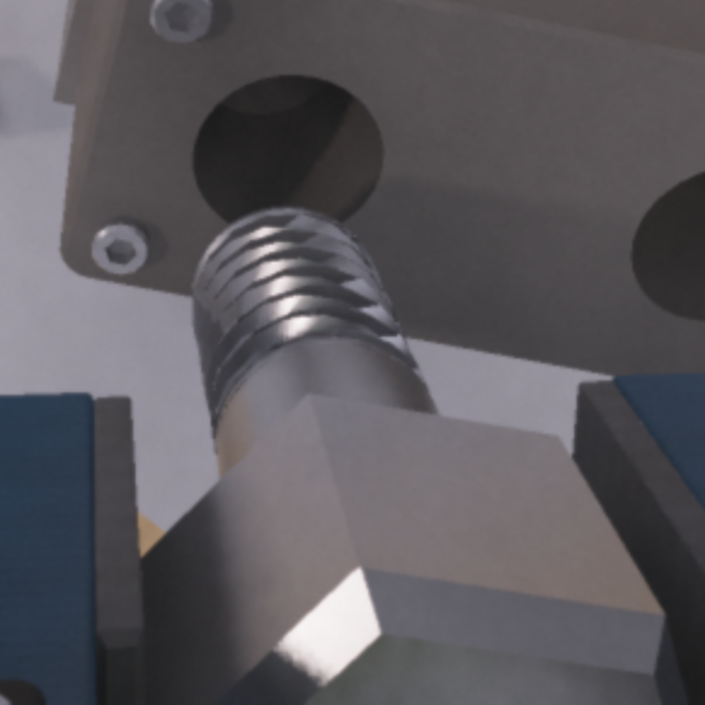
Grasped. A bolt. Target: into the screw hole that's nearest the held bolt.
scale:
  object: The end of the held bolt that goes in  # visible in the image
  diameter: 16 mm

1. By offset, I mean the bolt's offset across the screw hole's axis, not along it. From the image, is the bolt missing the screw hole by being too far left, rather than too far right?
Yes

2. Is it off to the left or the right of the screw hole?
left

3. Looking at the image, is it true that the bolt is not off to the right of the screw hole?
Yes

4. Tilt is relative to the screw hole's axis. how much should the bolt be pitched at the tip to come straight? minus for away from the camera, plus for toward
+7°

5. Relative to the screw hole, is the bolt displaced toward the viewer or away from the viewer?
Away from the viewer

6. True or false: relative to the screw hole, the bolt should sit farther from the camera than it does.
False

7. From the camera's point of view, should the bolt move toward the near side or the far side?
Toward the near side.

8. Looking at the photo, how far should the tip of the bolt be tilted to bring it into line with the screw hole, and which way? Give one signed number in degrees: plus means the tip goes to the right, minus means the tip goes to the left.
4°

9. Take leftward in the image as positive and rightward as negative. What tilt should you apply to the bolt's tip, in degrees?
-4°

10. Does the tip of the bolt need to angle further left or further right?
Further right
